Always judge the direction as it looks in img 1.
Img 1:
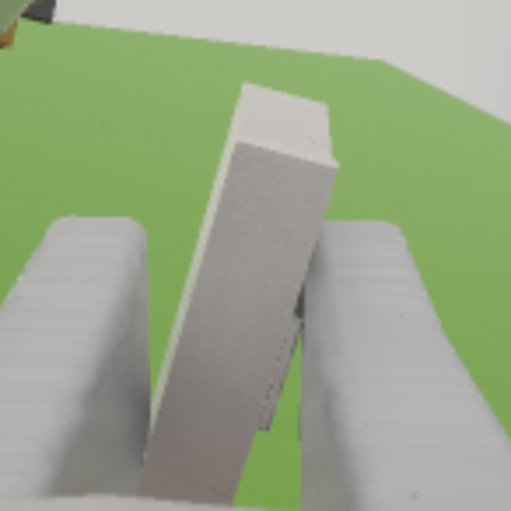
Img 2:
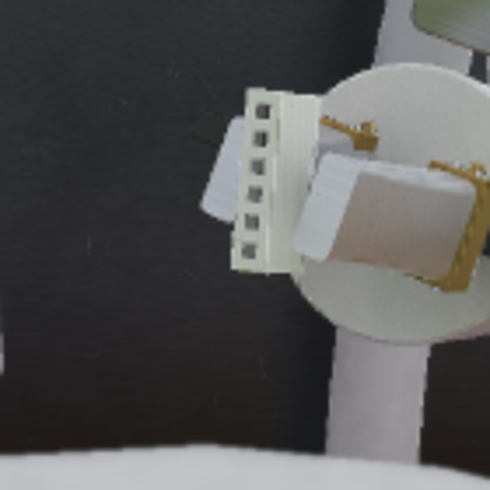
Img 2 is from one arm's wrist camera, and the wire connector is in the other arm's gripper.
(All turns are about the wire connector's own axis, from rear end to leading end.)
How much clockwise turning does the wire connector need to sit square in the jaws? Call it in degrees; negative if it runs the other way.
-15
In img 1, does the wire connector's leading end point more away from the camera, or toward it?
away
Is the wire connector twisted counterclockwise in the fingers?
no
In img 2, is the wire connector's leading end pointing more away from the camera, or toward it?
toward
